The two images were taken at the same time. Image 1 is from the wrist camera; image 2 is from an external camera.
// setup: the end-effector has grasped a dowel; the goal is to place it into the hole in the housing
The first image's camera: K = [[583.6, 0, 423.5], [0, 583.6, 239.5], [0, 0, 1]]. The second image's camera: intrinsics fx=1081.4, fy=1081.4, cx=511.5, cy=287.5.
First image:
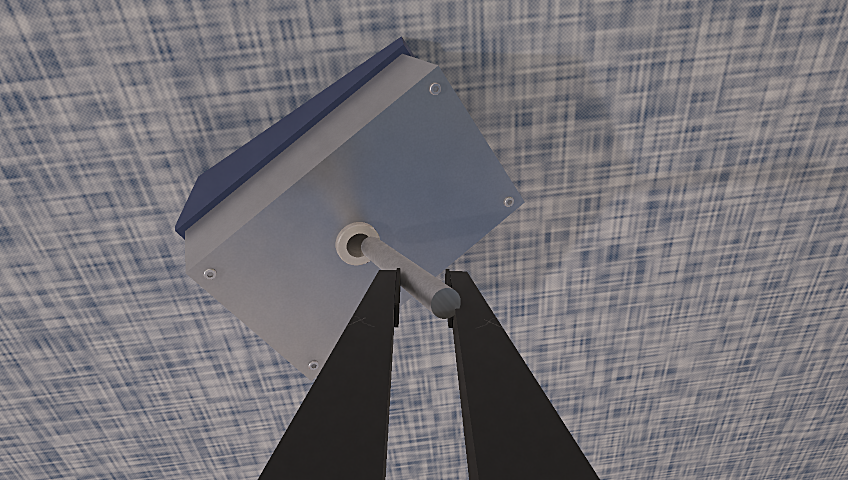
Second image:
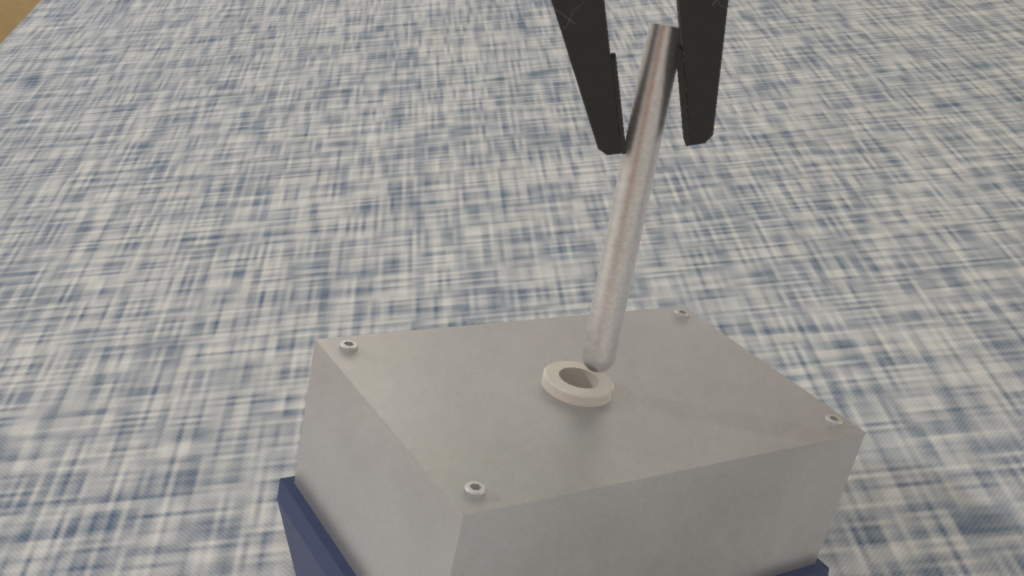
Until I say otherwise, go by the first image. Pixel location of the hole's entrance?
[359, 245]
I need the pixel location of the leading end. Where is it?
[369, 245]
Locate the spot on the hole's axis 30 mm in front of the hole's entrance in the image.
[383, 281]
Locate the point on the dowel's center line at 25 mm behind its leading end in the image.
[387, 259]
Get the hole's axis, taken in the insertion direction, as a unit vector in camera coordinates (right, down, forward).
[-0.35, -0.38, 0.86]
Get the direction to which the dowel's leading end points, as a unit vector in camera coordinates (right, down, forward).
[-0.33, -0.17, 0.93]
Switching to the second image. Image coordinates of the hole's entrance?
[579, 377]
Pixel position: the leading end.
[595, 371]
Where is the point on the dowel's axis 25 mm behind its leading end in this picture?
[617, 263]
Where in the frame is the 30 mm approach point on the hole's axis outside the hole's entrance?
[610, 255]
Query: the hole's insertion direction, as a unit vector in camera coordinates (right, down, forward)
[-0.20, 0.90, 0.39]
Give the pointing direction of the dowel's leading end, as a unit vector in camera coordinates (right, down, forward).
[-0.18, 0.97, 0.18]
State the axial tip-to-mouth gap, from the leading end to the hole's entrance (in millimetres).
2.1
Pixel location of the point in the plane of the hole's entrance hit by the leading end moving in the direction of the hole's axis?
[593, 379]
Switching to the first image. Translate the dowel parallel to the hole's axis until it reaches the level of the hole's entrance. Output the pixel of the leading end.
[367, 243]
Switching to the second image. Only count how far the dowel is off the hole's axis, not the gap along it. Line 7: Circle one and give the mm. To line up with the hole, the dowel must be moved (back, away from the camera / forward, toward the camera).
Forward, toward the camera, 0.9 mm
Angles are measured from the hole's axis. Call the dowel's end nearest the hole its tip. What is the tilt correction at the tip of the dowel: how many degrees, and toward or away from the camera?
12° away from the camera
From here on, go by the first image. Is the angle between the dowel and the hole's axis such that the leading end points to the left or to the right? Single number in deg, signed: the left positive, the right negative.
-1
